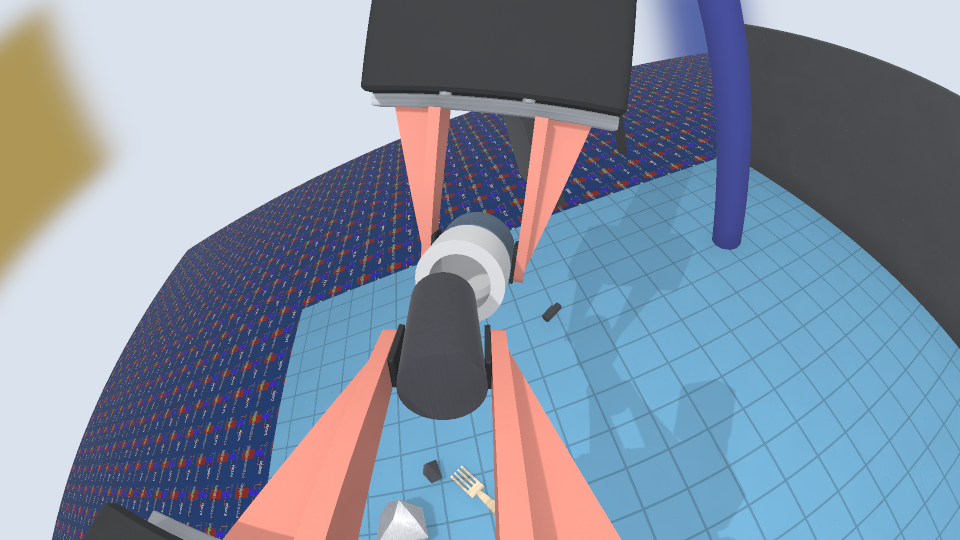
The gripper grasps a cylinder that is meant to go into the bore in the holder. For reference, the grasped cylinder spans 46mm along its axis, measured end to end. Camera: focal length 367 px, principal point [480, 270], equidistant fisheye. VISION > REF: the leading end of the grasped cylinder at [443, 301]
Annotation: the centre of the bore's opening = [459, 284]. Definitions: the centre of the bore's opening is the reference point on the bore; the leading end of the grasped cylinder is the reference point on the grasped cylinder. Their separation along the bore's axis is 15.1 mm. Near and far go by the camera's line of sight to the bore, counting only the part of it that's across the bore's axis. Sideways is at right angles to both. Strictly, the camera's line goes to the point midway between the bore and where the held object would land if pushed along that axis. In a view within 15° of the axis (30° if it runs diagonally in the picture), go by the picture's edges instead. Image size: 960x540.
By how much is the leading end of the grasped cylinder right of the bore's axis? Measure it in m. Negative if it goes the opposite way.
-0.002
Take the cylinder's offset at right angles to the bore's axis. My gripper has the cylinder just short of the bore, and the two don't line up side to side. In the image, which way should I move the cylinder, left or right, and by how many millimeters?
Right, 2 mm
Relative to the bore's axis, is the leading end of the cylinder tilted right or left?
left
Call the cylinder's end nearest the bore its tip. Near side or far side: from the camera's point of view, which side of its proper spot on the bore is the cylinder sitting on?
Far side
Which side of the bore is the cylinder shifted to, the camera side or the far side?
The far side, 1 mm.
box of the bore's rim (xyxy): [428, 254, 490, 311]
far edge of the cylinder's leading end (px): [430, 326]
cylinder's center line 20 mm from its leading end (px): [442, 333]
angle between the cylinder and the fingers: 4.5 degrees
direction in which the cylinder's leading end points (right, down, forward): [-0.08, -0.42, 0.91]
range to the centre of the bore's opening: 14.4 cm
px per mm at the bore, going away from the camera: 2.2
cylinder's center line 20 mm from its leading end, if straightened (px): [426, 331]
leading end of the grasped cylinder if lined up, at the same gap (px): [449, 302]
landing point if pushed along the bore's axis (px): [453, 283]
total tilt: 14.5 degrees
